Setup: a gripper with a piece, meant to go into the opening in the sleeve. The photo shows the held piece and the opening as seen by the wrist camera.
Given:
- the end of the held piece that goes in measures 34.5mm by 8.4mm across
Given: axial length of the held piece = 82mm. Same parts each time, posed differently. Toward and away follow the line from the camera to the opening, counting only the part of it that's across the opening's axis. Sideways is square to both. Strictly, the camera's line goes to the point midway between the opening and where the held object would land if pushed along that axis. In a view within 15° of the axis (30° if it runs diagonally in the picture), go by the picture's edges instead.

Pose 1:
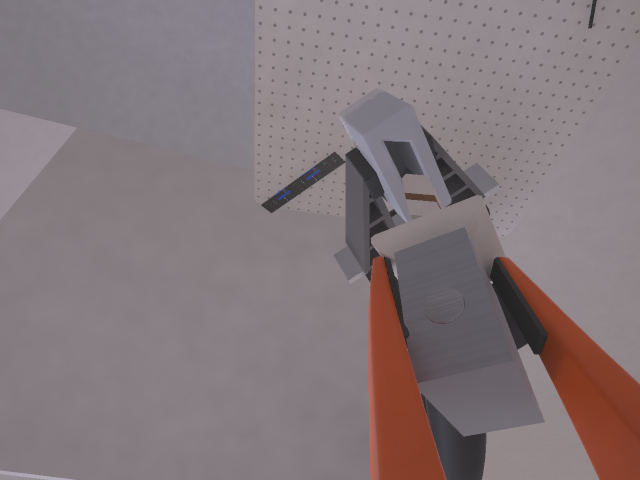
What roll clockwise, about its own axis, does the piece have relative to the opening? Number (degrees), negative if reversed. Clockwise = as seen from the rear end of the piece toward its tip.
-3
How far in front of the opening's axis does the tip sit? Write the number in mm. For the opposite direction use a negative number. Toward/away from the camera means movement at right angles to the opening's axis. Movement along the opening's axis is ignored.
-6
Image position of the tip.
[426, 193]
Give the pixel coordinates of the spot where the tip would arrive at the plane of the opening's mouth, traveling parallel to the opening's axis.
[415, 184]
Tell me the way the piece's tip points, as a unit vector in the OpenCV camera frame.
[0.00, -0.72, 0.69]

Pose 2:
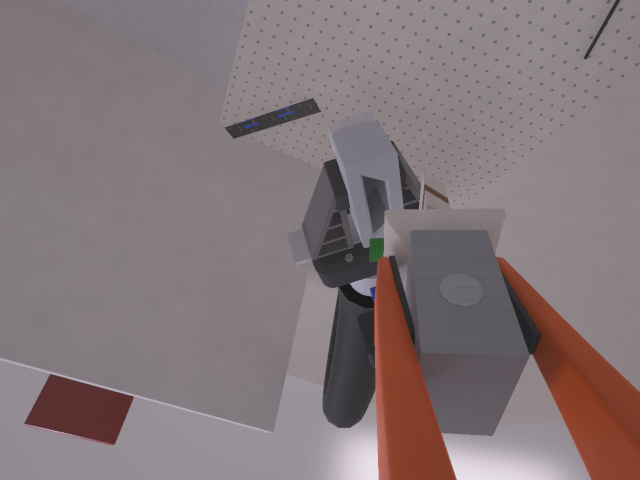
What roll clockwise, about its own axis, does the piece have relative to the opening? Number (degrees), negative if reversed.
8
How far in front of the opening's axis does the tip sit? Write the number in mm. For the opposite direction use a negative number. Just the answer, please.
2
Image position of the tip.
[428, 198]
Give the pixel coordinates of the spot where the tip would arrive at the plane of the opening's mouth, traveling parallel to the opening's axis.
[417, 180]
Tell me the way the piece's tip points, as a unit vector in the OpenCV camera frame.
[0.09, -0.68, 0.73]

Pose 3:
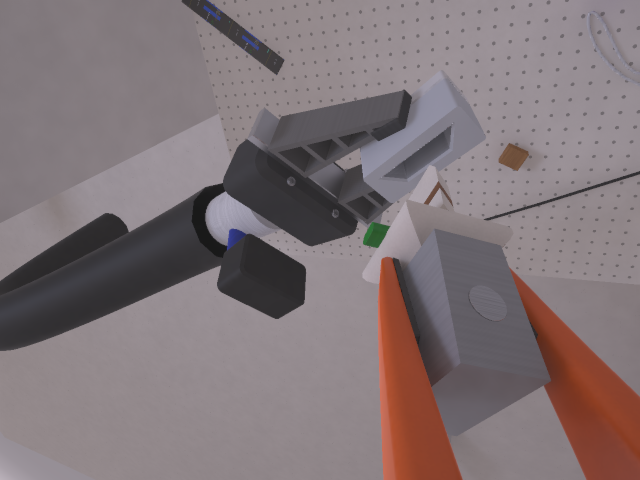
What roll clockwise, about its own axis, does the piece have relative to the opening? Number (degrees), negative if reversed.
-27
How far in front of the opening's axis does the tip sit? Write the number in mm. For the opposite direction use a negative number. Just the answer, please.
2
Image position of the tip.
[421, 192]
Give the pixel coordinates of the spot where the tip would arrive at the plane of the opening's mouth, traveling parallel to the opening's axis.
[412, 159]
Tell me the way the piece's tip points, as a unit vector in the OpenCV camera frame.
[0.05, -0.73, 0.68]

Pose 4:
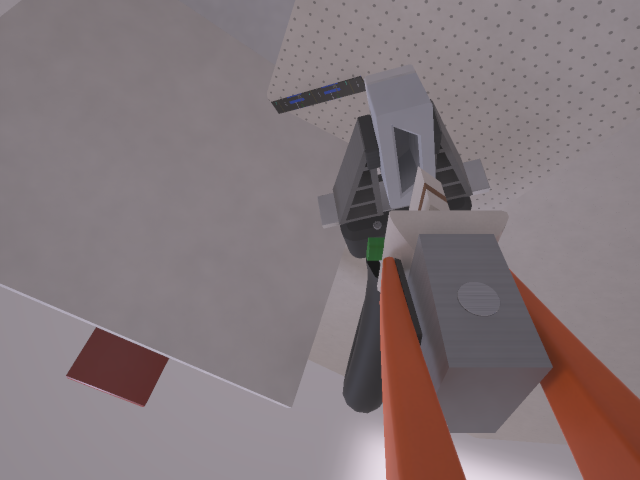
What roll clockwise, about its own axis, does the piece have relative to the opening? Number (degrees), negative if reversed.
14
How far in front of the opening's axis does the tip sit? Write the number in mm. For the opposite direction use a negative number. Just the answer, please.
-3
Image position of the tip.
[420, 193]
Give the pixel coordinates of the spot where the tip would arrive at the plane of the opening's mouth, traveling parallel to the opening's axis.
[410, 166]
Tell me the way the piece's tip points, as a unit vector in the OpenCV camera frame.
[0.00, -0.72, 0.69]

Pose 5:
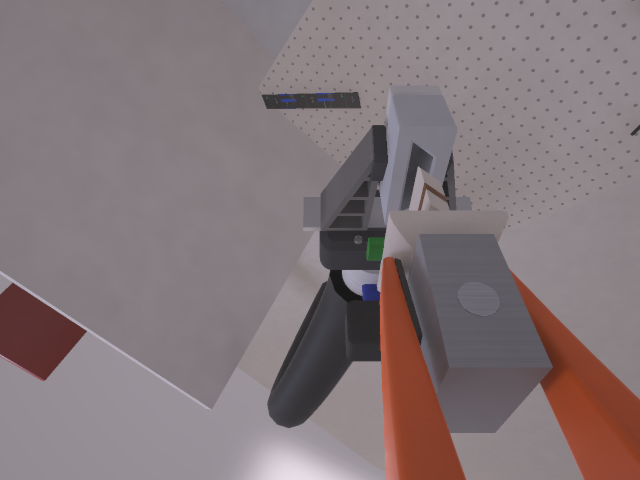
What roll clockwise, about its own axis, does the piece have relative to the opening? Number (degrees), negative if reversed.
0
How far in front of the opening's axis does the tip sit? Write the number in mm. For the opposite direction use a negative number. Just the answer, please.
0
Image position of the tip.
[420, 193]
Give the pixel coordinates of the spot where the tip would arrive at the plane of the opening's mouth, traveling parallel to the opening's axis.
[417, 181]
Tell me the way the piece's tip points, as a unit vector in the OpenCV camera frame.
[0.00, -0.72, 0.69]

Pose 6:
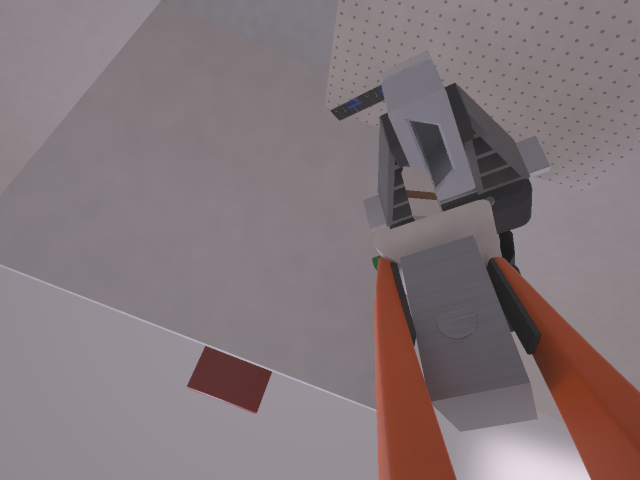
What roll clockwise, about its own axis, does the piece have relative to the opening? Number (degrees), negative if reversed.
1
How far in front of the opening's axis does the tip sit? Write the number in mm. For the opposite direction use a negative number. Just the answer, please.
-4
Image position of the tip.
[421, 185]
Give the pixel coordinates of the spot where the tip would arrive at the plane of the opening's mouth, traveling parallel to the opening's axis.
[416, 167]
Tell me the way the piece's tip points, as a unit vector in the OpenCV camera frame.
[-0.07, -0.80, 0.60]

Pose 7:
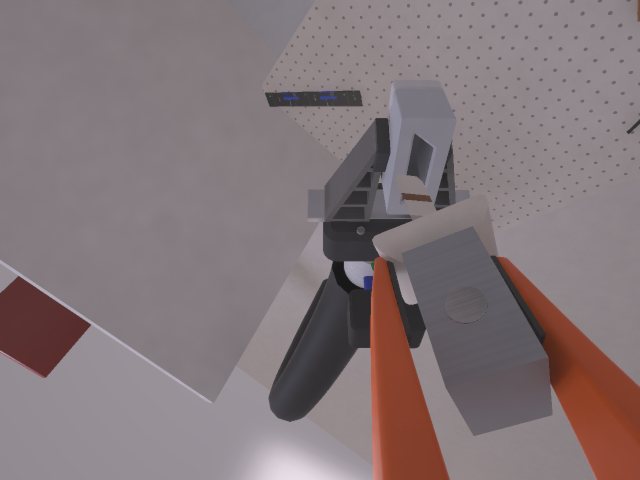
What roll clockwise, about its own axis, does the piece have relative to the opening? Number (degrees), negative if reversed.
-25
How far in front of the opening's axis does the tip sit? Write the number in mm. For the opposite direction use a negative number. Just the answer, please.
3
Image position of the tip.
[413, 194]
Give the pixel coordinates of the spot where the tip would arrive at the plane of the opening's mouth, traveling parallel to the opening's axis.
[407, 167]
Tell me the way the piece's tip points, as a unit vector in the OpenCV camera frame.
[-0.12, -0.71, 0.69]
